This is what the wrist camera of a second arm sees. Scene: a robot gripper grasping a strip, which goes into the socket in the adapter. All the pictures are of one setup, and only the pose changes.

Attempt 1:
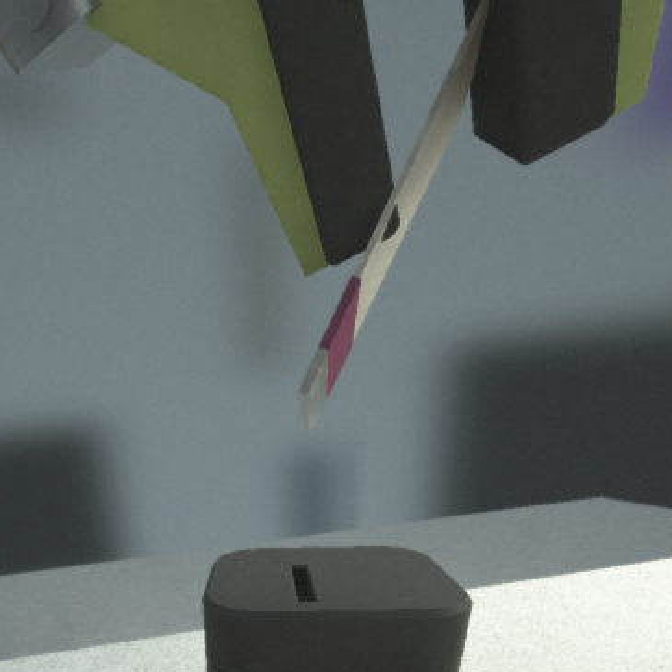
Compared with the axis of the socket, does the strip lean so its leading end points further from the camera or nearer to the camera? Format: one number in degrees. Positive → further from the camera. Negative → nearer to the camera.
-15
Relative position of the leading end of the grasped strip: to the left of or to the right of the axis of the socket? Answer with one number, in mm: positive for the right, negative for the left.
0
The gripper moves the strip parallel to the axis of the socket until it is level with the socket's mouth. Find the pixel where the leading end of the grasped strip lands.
(299, 596)

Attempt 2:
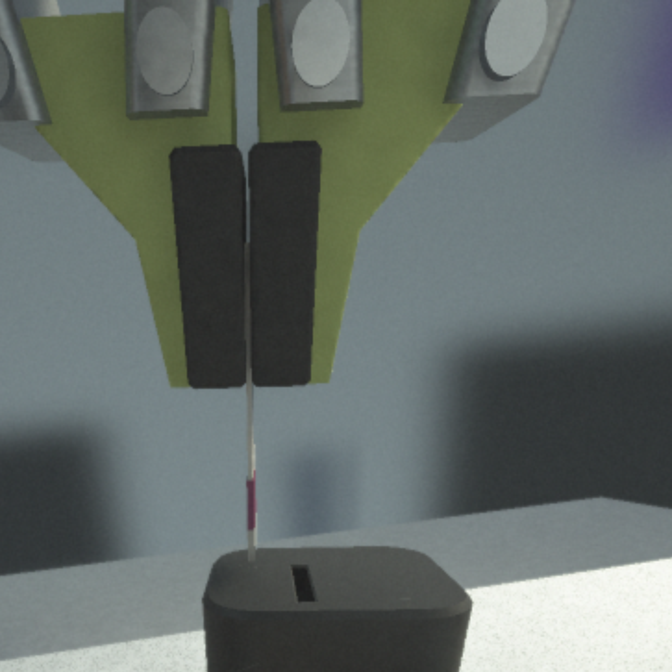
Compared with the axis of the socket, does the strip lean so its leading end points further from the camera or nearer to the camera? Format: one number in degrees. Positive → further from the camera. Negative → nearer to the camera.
0
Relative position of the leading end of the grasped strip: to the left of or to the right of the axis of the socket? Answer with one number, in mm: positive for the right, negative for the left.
-7
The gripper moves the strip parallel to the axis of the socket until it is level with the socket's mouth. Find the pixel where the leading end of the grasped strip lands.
(252, 567)

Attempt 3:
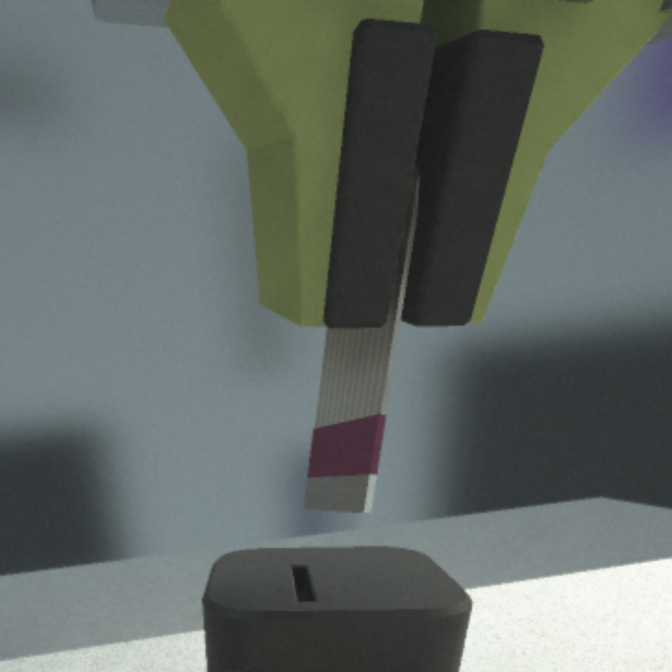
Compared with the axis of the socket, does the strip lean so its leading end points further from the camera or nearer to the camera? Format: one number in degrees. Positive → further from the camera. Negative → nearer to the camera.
-11
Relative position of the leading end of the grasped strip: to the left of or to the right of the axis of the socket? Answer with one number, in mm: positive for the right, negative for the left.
4
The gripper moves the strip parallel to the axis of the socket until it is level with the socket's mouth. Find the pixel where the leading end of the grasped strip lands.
(329, 581)

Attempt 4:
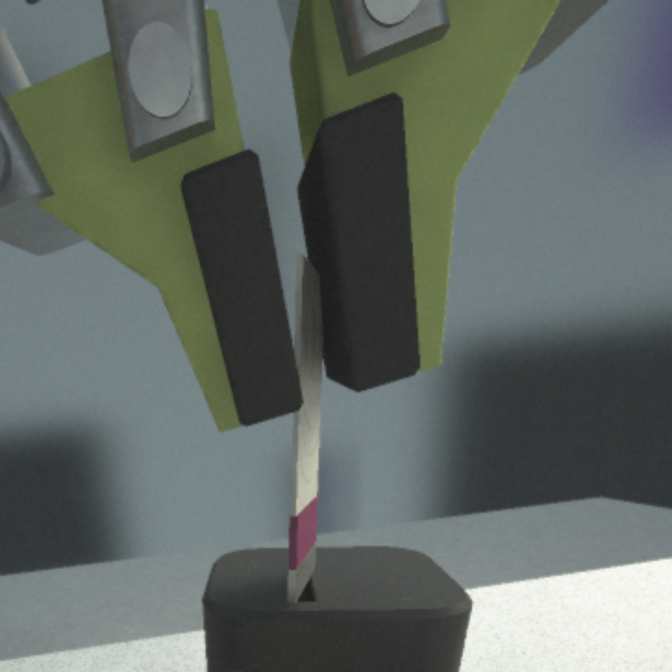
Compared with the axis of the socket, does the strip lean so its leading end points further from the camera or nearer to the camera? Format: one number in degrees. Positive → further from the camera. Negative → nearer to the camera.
0
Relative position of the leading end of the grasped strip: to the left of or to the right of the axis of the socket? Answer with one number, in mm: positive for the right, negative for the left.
0
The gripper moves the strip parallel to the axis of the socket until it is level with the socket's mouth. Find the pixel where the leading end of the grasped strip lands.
(302, 585)

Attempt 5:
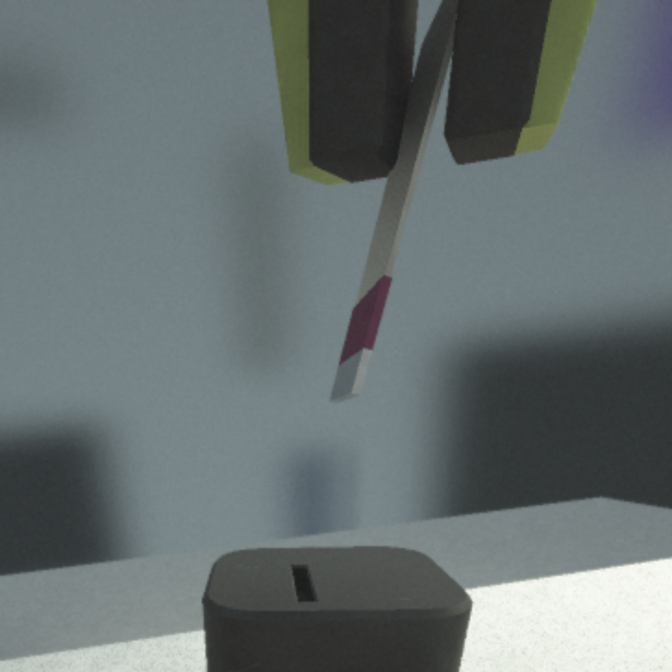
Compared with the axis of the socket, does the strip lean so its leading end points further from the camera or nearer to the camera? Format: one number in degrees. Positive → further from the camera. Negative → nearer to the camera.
-5
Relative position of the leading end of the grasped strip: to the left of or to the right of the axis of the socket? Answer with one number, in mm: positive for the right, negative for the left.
4
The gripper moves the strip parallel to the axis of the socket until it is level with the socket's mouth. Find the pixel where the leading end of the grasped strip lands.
(332, 577)

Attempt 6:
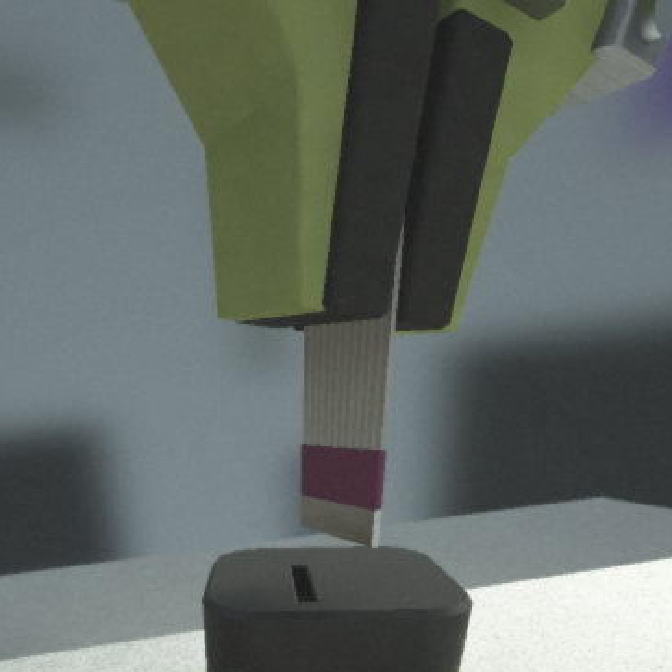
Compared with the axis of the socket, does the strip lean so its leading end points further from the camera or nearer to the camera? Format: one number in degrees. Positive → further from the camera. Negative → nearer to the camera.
0
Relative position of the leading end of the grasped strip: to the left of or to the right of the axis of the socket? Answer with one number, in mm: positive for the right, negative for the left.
4
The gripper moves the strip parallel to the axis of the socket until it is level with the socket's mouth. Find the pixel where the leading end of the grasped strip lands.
(332, 586)

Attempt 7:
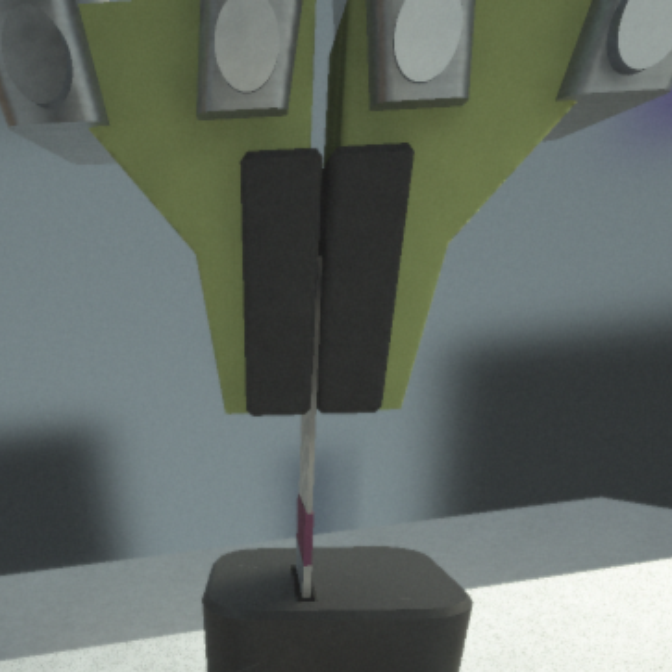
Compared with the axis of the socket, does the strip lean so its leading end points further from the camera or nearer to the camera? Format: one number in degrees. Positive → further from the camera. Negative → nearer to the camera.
0
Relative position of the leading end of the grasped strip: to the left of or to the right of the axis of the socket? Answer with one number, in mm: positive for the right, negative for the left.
0
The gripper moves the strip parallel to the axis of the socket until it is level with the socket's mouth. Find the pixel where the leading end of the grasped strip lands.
(302, 581)

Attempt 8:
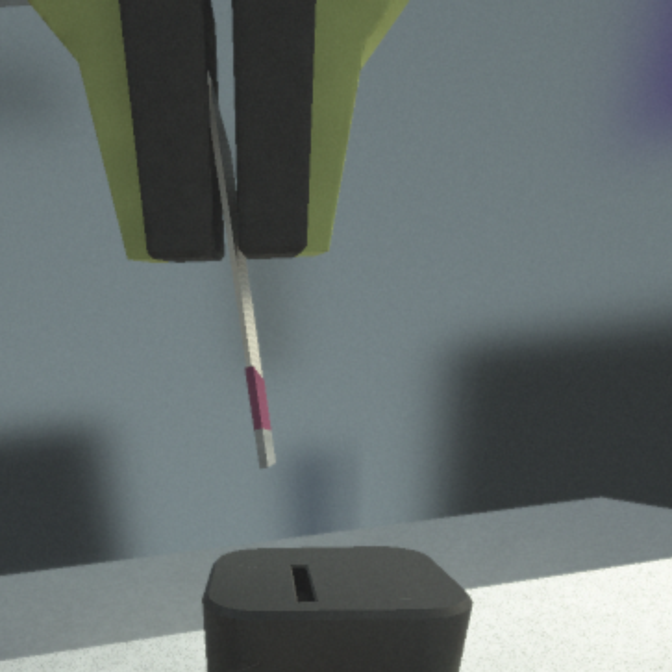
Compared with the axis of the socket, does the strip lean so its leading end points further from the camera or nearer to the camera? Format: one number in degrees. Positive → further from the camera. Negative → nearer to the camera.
-4
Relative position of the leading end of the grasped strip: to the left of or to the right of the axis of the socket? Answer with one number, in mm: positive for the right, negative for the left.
-5
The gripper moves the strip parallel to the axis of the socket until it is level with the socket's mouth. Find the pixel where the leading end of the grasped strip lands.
(268, 576)
